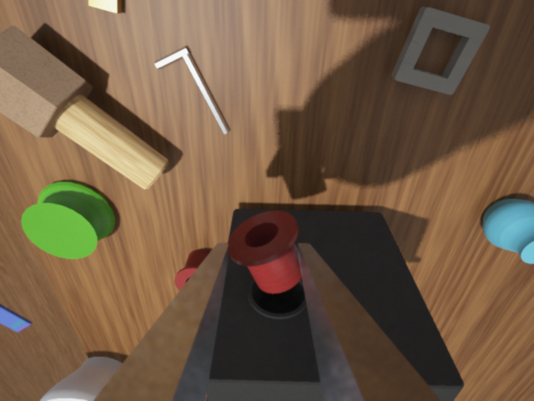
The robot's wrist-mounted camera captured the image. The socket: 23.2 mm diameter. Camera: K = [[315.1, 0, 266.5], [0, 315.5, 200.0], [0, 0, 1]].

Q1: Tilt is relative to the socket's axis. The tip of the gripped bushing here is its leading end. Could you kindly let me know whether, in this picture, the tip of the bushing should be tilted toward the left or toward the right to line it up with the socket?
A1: The tip should be tilted toward the left.
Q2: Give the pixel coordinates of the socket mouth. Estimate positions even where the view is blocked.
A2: (278, 290)
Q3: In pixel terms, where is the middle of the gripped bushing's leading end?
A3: (279, 272)
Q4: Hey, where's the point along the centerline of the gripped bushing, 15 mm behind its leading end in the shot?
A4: (267, 246)
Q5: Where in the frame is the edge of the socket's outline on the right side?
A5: (305, 292)
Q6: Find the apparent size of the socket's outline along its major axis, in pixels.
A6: 54 px
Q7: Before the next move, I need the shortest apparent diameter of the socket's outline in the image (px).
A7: 43 px
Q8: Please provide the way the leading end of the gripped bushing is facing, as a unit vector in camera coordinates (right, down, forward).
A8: [0.35, 0.79, 0.51]
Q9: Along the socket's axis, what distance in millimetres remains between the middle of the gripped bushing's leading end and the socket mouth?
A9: 11.1 mm
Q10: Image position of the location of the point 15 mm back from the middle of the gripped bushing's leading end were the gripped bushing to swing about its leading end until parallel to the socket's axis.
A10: (281, 245)
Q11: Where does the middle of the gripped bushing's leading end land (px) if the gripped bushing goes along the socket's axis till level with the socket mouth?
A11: (278, 290)
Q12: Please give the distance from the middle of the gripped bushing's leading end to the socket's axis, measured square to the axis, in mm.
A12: 0.2 mm
